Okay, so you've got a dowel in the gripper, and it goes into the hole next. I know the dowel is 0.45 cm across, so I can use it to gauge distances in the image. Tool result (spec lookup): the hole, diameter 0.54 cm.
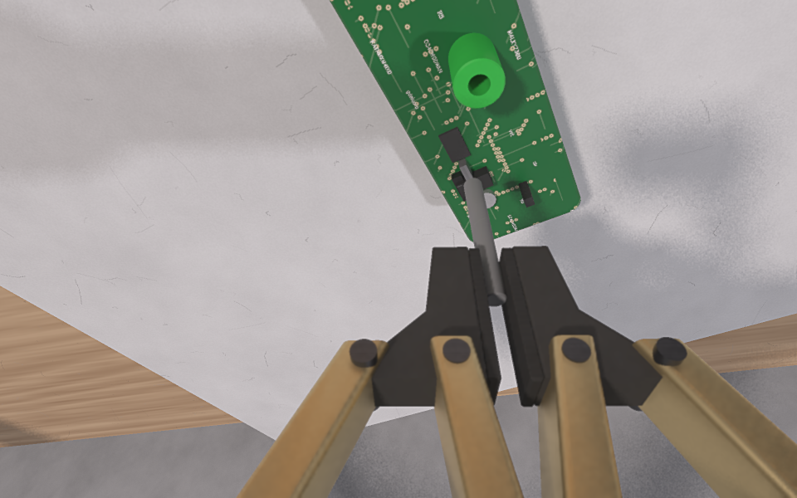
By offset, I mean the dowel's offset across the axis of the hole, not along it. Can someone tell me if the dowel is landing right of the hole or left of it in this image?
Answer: It's landing left of it.
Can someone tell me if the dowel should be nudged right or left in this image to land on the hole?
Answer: It should be nudged right.
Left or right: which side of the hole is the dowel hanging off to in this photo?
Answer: left
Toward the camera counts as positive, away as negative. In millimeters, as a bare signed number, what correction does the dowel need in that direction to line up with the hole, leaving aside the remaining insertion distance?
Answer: 21
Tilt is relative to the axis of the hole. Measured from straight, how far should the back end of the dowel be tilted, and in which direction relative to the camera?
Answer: 2°, toward the camera
